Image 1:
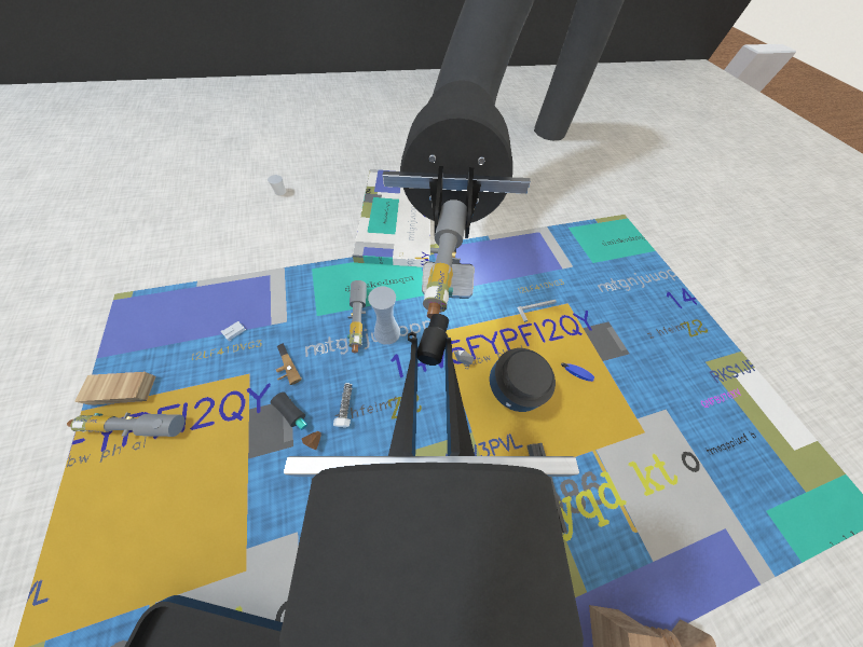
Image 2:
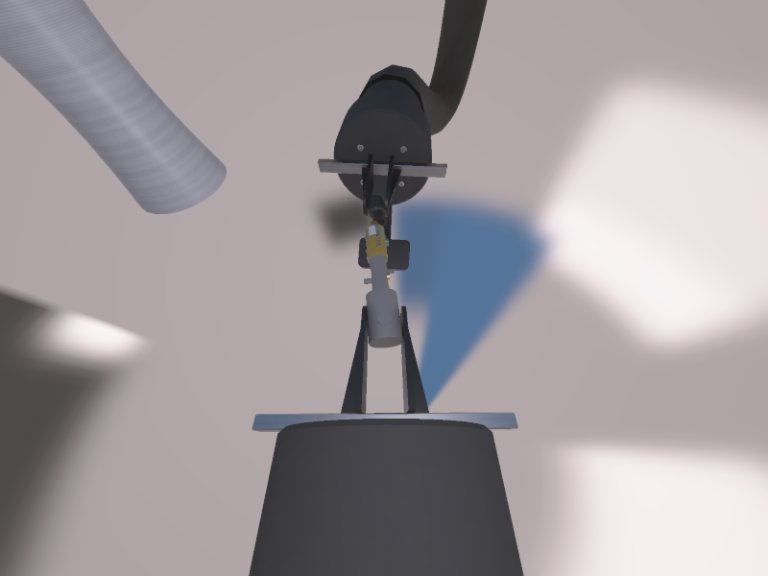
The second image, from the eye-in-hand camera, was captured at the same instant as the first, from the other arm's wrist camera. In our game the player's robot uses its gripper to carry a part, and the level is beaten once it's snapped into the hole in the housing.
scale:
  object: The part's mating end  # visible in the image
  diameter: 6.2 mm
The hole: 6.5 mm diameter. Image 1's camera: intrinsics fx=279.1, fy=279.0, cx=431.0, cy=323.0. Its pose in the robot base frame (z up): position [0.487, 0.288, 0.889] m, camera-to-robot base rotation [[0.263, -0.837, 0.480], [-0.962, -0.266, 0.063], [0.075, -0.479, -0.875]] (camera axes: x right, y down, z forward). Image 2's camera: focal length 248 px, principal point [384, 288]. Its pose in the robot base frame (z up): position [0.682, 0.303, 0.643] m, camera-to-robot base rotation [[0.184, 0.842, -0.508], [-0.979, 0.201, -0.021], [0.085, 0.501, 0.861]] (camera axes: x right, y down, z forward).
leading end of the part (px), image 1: [432, 316]
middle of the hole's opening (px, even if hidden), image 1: [440, 319]
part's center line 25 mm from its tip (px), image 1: [440, 279]
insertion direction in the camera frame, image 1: [-0.26, 0.81, -0.52]
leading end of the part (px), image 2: [373, 223]
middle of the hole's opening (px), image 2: [380, 222]
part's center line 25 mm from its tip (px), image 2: [376, 252]
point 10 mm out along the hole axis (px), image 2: [382, 233]
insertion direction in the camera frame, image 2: [-0.18, -0.81, 0.55]
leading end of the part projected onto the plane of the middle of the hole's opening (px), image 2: [373, 223]
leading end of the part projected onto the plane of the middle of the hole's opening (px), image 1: [432, 317]

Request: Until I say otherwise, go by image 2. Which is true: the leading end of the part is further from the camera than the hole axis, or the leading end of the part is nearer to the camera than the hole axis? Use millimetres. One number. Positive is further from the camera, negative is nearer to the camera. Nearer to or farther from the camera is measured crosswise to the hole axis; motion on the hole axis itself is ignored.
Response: -0.8

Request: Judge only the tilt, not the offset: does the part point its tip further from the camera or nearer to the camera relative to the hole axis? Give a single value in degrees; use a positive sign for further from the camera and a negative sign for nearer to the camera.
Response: -2

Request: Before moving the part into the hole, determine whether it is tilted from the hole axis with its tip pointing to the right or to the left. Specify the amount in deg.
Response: 5 deg right

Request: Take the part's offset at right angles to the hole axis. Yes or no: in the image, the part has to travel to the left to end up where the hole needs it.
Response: No

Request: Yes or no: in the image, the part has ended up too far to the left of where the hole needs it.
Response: Yes
